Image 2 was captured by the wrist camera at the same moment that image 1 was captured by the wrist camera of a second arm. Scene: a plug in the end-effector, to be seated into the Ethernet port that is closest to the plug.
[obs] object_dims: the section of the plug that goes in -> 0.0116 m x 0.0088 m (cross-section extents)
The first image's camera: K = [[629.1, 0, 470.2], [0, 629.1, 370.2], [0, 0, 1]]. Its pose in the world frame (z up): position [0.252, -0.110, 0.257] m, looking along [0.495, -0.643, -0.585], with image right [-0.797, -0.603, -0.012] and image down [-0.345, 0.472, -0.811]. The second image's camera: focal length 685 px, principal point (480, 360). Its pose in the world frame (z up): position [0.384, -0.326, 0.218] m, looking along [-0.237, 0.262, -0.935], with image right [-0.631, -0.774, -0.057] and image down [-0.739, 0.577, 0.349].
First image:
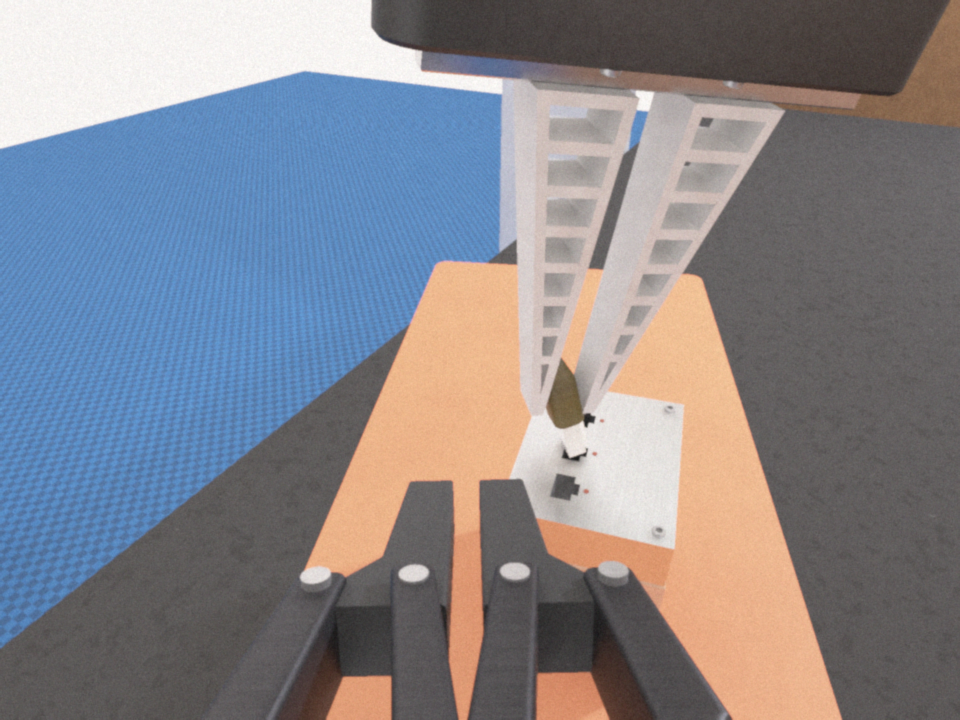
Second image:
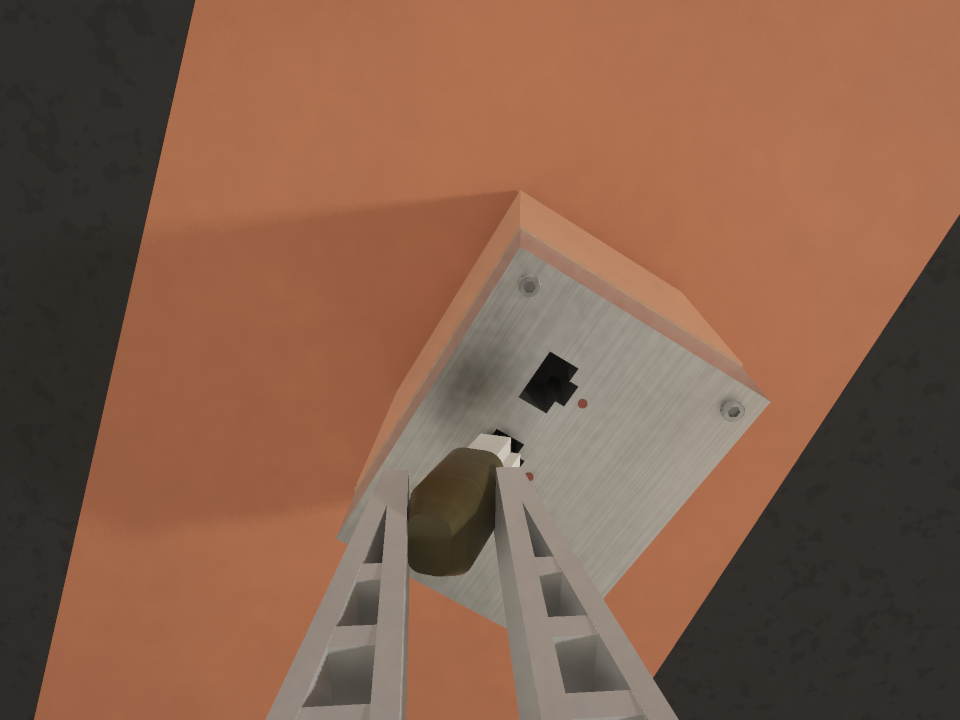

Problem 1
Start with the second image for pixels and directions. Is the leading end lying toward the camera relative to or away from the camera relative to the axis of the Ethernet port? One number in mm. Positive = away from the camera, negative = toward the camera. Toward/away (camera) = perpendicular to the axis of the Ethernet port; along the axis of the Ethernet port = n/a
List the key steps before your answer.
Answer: The second image: leading end at (494, 460), Ethernet port at (495, 457)
The first image: leading end at (572, 446), Ethernet port at (572, 449)
Let g be the gap along the axis, d the offset away from the second image's camera, and s the offset to the right in the second image
s ≈ -0.1 mm
In the second image it looks 0.7 mm out along the axis: 0.48 g + 0.88 d = 0.7
In the first image it looks 1.2 mm out along the axis: 0.74 g - 0.62 d + 0.25 s = 1.2
Solving: g = 1.6 mm, d = -0.1 mm
Answer: -0.1
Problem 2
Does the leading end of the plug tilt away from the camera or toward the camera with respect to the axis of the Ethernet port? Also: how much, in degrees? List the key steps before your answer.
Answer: Leading end at (494, 460)
30 mm back along its center line: (449, 519)
If it were straight, that would be at (488, 545)
The difference has a component of 19.2 px toward the camera
At about 4.93 px/mm, that's 19.2 / 4.93 = 3.9 mm
Its tail end leans asin(3.9 / 30) = 7° that way, so its leading end points away from the camera
Answer: Away, 7°
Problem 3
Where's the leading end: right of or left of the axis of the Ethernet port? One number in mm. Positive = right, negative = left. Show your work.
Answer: Leading end at (494, 460), Ethernet port at (495, 457)
Gap along the axis ≈ 1.6 mm
Pushed straight in, it lands at (495, 457)
Its miss has a component of 0.6 px left
Scale that way ≈ 4.65 px/mm
Offset = 0.6 / 4.65 = 0.1 mm
Answer: -0.1
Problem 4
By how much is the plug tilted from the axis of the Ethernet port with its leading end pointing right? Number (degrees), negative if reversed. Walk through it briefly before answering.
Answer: Leading end at (494, 460)
30 mm back along its center line: (449, 519)
If it were straight, that would be at (488, 545)
The difference has a component of 41.0 px left
At about 5.81 px/mm, that's 41.0 / 5.81 = 7.1 mm
Its tail end leans asin(7.1 / 30) = 14° that way, so its leading end points right
Answer: 14
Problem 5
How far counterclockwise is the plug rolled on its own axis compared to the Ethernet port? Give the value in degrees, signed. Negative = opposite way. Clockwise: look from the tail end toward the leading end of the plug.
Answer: 30
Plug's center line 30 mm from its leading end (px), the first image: (557, 383)
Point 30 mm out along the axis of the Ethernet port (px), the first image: (579, 388)
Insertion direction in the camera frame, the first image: [0.01, 0.81, 0.58]
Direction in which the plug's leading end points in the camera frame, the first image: [0.27, 0.83, 0.49]
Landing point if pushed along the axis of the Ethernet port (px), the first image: (572, 449)
